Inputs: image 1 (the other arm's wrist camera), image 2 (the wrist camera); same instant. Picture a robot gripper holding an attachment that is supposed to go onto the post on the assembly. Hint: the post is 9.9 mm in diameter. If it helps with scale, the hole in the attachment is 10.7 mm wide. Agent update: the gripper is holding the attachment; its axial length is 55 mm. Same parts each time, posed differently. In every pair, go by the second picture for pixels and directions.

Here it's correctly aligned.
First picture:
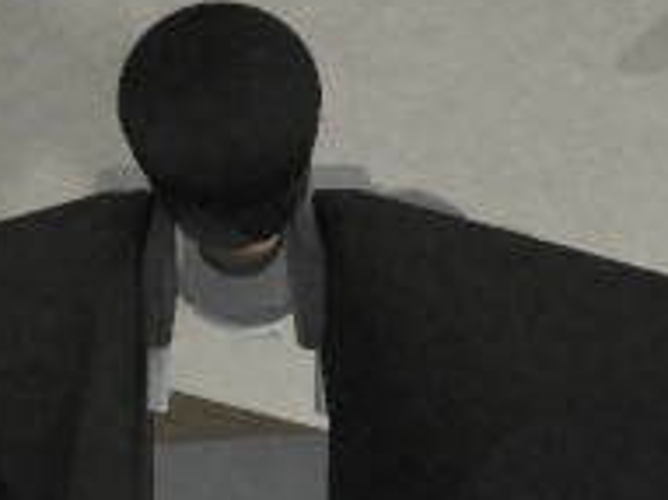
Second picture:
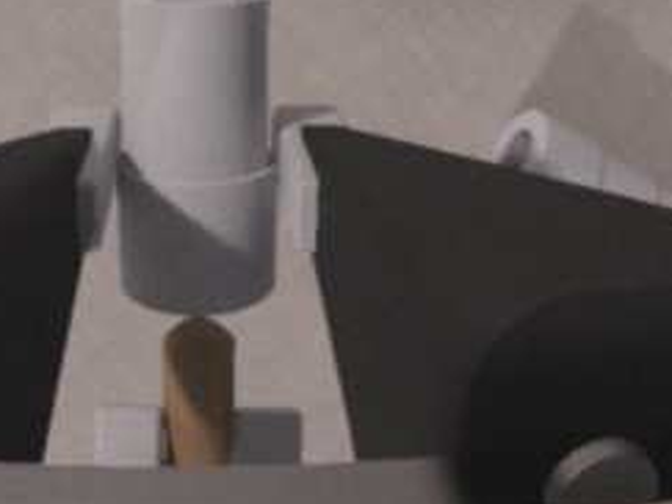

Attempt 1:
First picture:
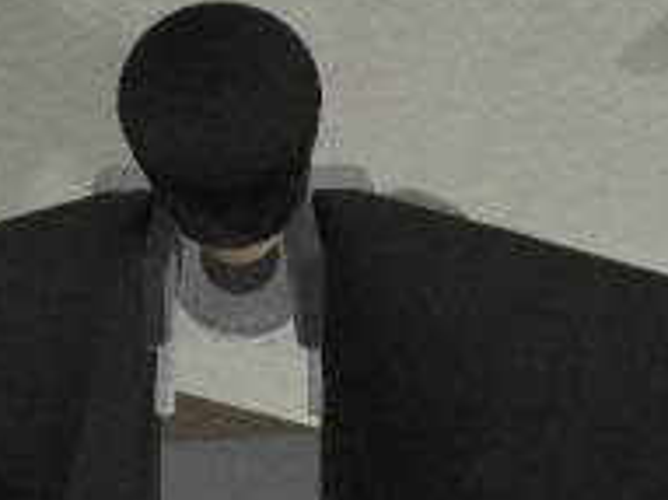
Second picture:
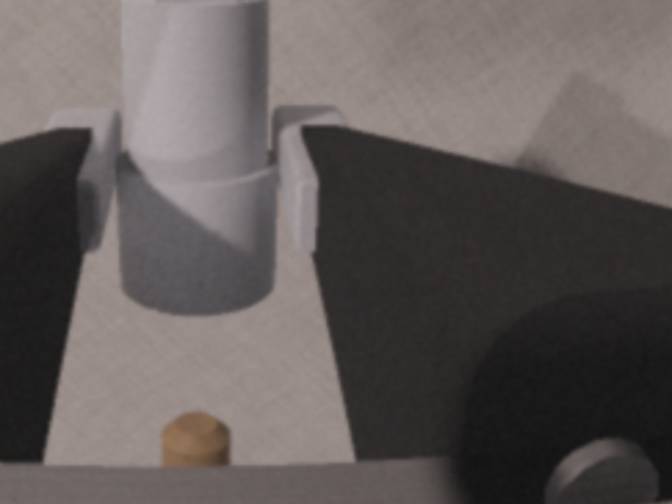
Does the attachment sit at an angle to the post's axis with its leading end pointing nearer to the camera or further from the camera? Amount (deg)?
0°
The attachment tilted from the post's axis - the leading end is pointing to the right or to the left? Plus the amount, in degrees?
0°

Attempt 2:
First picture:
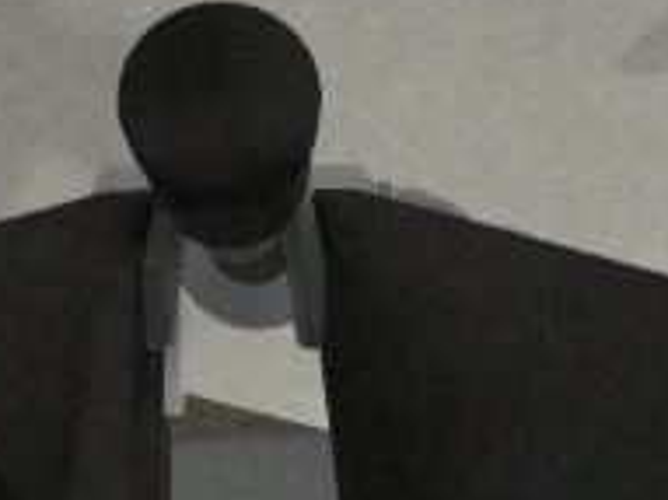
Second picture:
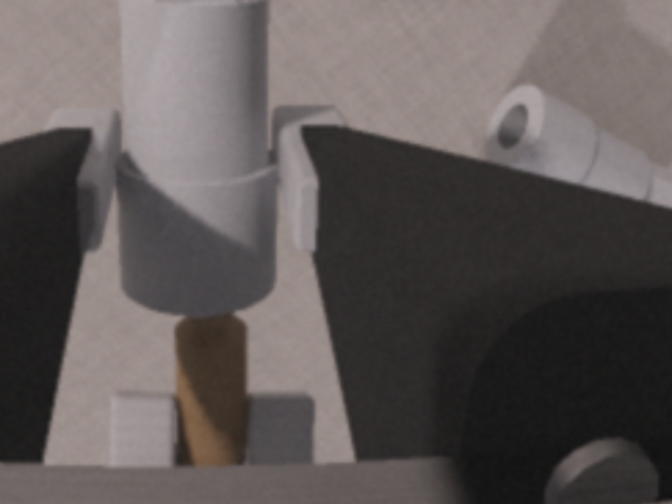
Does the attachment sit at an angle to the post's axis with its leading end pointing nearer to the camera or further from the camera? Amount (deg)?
Nearer, 3°
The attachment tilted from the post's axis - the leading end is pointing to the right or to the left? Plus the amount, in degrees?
0°
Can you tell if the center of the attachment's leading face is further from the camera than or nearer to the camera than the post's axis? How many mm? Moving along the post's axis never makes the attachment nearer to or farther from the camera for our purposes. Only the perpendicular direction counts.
Nearer, 1 mm

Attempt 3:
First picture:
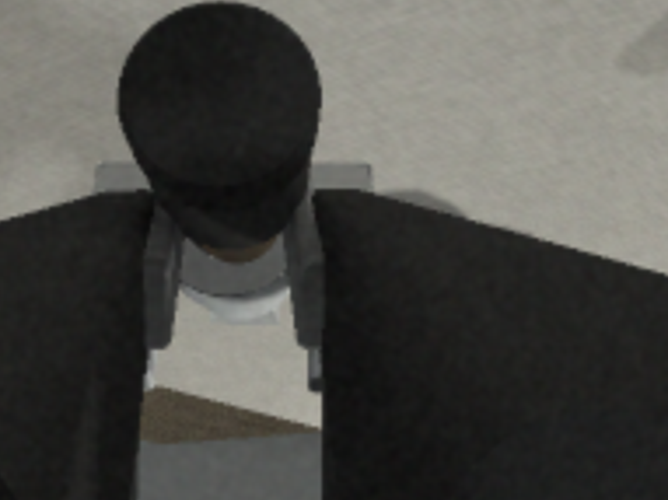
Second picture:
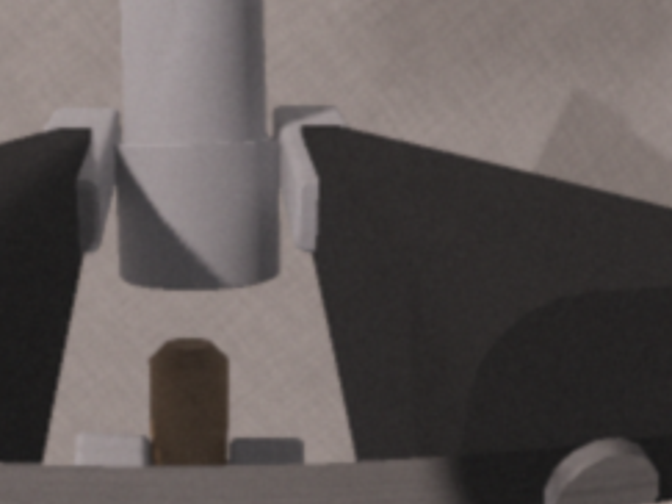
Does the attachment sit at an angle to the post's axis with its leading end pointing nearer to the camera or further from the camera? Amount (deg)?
0°
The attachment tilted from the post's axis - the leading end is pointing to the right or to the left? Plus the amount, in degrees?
Right, 1°
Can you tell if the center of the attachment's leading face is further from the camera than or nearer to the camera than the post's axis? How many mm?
Further, 3 mm

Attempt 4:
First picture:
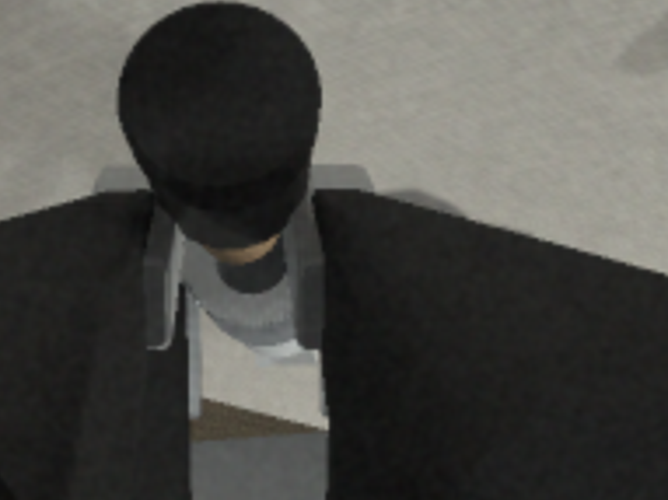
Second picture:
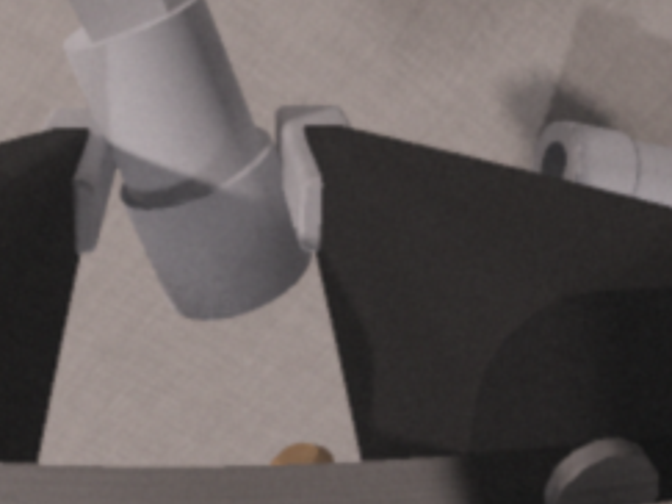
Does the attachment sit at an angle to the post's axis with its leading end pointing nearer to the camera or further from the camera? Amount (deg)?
Further, 4°
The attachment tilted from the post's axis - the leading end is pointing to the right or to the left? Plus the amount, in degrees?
Right, 6°
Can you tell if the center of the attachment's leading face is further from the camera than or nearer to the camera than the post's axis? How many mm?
Further, 1 mm
